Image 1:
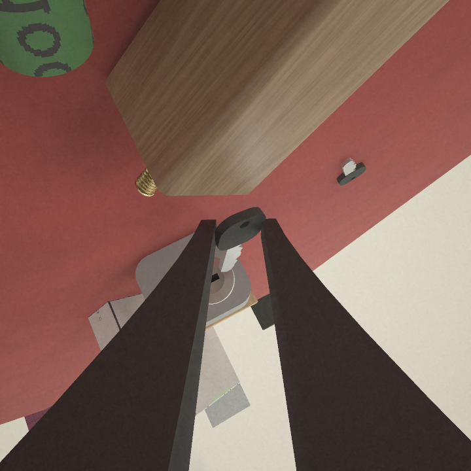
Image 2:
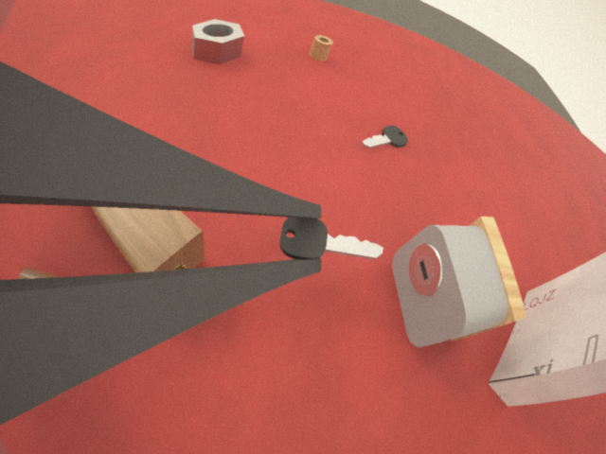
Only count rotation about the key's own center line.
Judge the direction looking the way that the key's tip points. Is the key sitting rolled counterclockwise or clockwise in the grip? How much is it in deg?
Counterclockwise, 29 degrees
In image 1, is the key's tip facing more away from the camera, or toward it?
Away
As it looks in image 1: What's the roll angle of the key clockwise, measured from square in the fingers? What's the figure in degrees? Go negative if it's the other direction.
-29
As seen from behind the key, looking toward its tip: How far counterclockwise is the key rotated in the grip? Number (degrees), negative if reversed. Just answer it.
29
